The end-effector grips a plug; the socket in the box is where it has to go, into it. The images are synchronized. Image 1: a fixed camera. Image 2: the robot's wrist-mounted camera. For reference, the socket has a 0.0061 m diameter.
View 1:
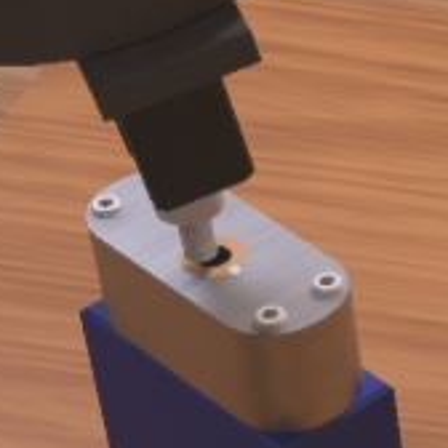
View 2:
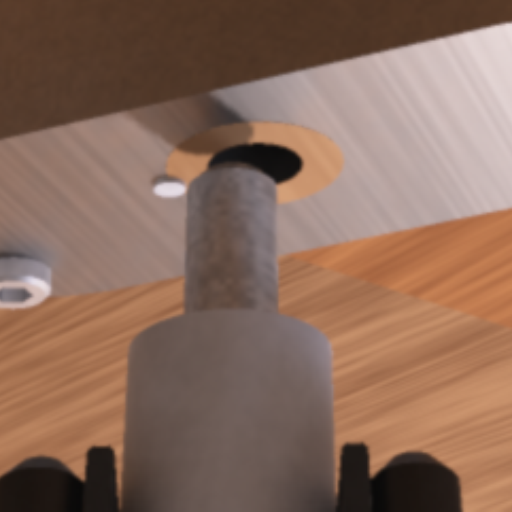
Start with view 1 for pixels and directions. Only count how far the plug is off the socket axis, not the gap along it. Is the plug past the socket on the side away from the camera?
No
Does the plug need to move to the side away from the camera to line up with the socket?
Yes
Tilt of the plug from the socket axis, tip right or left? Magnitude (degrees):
right, 1.4 deg
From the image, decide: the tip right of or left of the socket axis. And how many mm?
left, 1.8 mm
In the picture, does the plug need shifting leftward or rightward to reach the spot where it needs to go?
It needs shifting rightward.
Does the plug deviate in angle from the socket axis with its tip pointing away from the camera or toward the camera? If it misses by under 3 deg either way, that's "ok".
ok
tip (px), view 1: [201, 255]
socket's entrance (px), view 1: [213, 256]
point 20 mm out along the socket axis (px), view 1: [195, 157]
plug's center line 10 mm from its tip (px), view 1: [191, 208]
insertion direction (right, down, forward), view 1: [0.02, 0.77, 0.64]
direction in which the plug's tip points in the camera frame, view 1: [0.03, 0.74, 0.67]
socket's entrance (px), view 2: [255, 165]
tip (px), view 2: [232, 178]
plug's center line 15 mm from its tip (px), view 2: [229, 424]
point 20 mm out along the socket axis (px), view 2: [264, 497]
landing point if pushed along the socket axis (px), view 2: [231, 149]
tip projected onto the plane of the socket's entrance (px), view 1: [203, 264]
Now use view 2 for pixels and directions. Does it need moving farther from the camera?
Yes.
